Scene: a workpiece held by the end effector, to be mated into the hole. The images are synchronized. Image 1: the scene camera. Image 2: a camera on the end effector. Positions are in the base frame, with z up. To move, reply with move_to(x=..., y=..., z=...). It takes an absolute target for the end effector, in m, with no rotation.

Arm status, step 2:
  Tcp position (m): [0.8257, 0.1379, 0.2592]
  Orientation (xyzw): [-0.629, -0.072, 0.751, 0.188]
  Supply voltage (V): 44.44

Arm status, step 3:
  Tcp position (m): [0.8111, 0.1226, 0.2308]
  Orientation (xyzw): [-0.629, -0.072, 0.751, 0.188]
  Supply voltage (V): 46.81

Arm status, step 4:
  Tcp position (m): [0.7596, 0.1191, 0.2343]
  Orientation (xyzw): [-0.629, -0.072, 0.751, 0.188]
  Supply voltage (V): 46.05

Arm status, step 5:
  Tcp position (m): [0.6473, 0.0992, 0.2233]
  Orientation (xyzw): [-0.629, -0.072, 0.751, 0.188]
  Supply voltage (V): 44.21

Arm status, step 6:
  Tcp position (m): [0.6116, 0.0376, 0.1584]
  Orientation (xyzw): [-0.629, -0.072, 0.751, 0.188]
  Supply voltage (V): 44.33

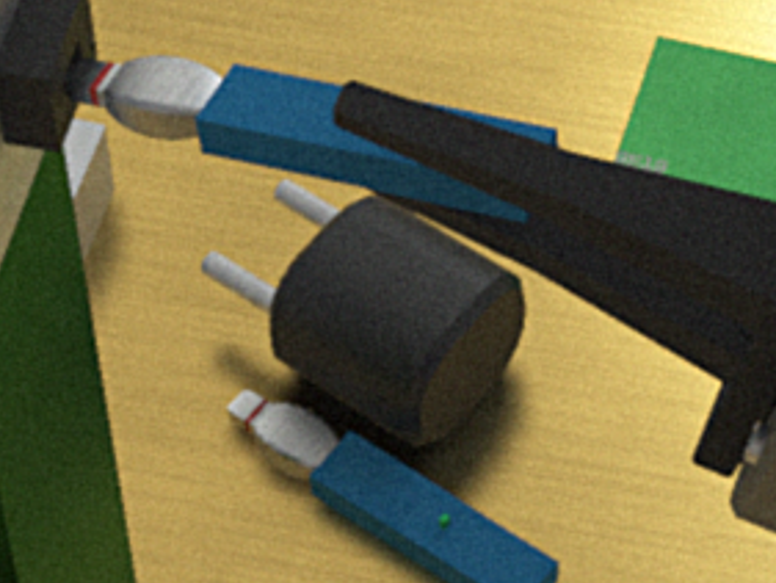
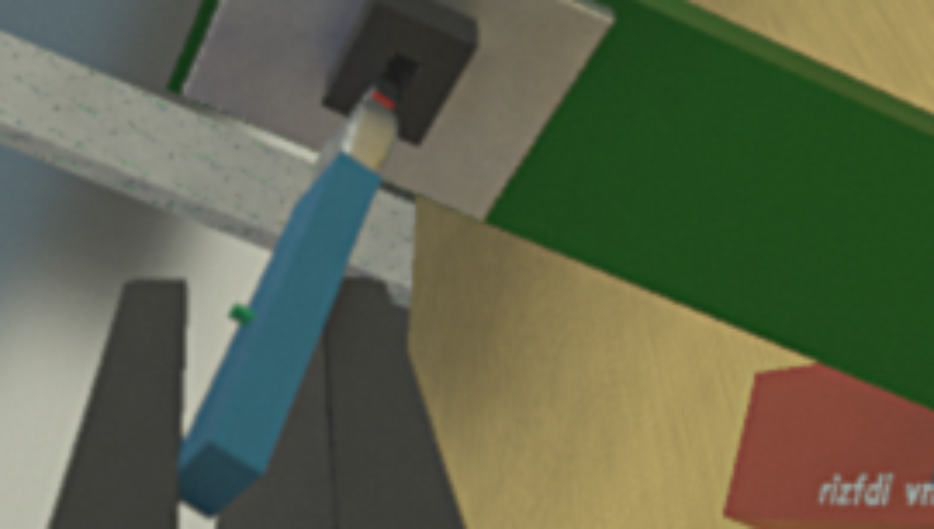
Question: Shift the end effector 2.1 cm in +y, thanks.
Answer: move_to(x=0.6116, y=0.0586, z=0.1584)

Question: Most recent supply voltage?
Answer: 44.33 V
